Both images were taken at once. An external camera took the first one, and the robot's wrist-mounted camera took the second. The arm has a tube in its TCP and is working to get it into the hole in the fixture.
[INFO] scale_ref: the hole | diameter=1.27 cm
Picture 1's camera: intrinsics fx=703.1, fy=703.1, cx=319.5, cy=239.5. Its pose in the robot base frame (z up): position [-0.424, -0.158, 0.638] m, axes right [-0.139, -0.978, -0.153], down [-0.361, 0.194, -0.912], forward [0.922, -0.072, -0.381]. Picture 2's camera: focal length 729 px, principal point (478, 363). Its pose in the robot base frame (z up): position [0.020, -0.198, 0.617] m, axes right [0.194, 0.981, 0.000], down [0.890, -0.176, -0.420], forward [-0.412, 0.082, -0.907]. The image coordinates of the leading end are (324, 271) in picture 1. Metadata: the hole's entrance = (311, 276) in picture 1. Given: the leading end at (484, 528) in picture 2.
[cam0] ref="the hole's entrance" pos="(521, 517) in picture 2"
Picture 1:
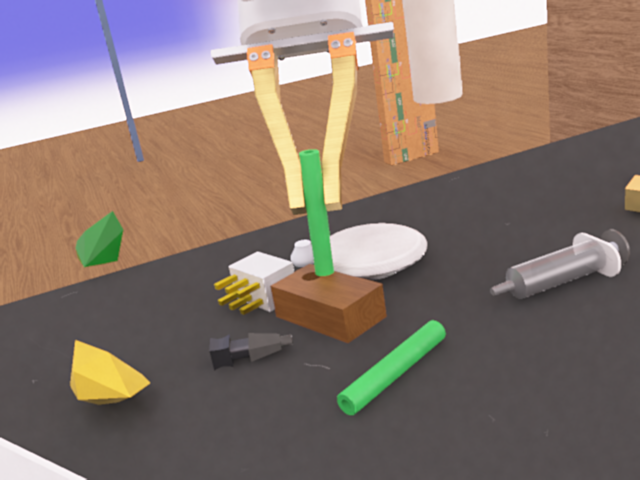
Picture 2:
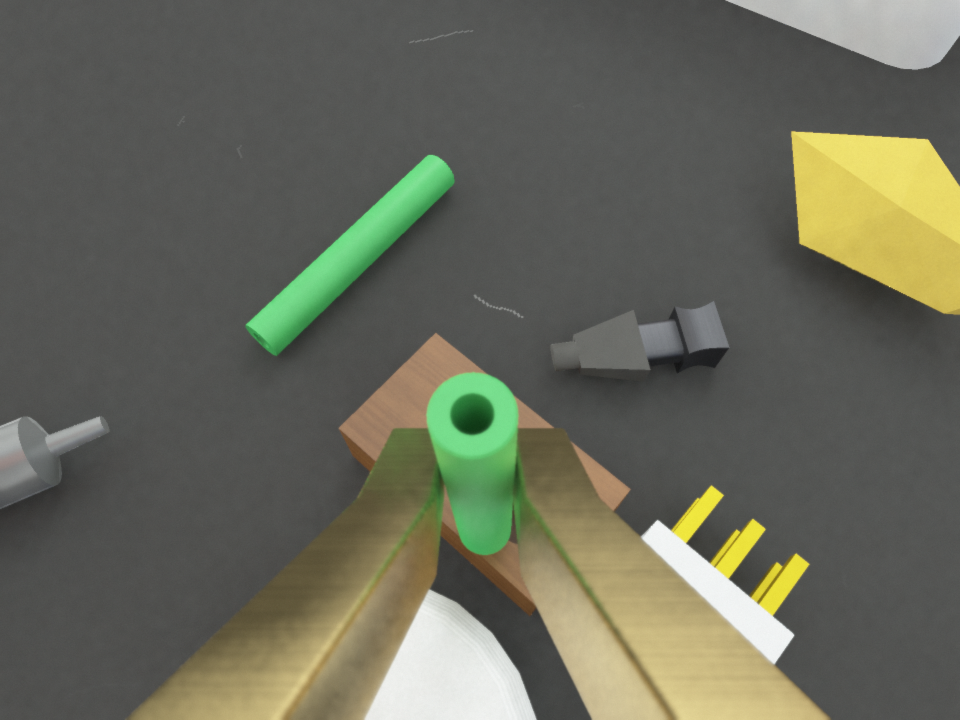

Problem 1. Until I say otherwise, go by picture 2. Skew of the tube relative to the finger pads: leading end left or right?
right
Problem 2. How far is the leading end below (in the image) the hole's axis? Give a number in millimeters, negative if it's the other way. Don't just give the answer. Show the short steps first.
Leading end at (484, 528), hole at (521, 517)
Gap along the axis ≈ 0.7 mm
Pushed straight in, it lands at (484, 528)
Its miss has a component of 11.2 px down in the image
Scale that way ≈ 4.26 px/mm
Offset = 11.2 / 4.26 = 2.6 mm
Answer: 2.6
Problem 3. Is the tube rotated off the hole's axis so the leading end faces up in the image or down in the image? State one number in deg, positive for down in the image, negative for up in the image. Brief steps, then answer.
Leading end at (484, 528)
50 mm back along its center line: (478, 472)
If it were straight, that would be at (486, 465)
The difference has a component of 6.7 px down in the image
At about 5.67 px/mm, that's 6.7 / 5.67 = 1.2 mm
Its top leans asin(1.2 / 50) = 1° that way, so its leading end points up in the image
Answer: -1
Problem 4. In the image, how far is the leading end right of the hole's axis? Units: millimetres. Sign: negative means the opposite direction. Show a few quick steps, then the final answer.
Leading end at (484, 528), hole at (521, 517)
Gap along the axis ≈ 0.7 mm
Pushed straight in, it lands at (484, 528)
Its miss has a component of 37.2 px left
Scale that way ≈ 4.26 px/mm
Offset = 37.2 / 4.26 = 8.7 mm
Answer: -8.7
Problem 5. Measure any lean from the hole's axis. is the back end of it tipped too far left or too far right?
left
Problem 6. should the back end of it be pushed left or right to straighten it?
right
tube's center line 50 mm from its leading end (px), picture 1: (315, 198)
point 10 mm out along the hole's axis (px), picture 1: (308, 262)
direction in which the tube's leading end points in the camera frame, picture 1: [0.12, 0.92, 0.36]
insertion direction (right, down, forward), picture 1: [0.15, 0.91, 0.38]
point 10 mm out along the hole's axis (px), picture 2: (524, 507)
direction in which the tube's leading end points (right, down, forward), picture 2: [0.03, 0.40, 0.92]
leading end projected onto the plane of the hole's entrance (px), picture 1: (325, 272)
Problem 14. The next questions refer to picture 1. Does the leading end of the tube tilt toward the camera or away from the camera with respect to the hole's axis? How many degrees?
toward, 1°
